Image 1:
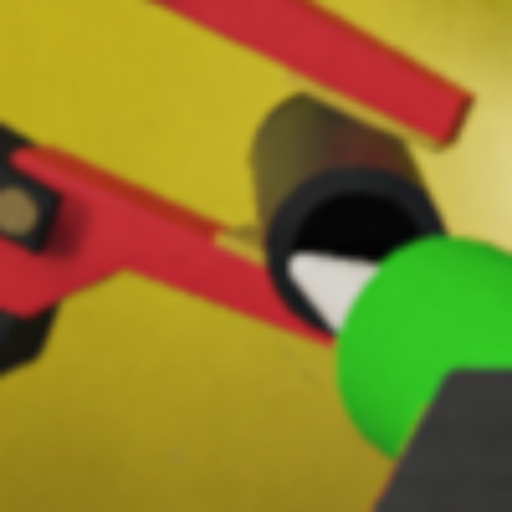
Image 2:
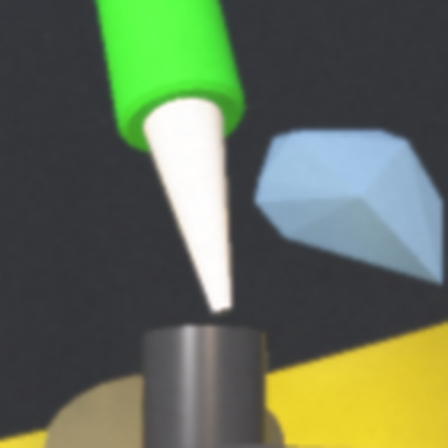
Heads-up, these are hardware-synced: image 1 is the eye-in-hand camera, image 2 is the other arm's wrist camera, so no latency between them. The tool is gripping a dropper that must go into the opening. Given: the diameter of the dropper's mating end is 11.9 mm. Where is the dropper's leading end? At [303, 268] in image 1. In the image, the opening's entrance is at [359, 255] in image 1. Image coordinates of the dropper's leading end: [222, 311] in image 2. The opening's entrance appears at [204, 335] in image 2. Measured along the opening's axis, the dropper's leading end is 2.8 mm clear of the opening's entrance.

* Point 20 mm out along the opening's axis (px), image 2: [203, 199]

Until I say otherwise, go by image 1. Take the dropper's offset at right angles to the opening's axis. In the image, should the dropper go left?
No

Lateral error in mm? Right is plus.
-5.3 mm
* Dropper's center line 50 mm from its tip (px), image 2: [163, 28]

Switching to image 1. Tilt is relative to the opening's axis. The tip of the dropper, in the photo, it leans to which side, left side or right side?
left

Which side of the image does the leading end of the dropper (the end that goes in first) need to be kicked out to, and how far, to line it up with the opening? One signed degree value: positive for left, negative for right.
-17°
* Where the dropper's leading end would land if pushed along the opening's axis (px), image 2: [222, 330]
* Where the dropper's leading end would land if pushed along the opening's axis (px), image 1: [301, 259]
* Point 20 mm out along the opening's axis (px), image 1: [380, 321]
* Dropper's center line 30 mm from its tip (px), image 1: [438, 347]

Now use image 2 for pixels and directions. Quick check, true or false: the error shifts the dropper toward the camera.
True

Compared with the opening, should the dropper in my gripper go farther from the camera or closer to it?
It should go farther from the camera.
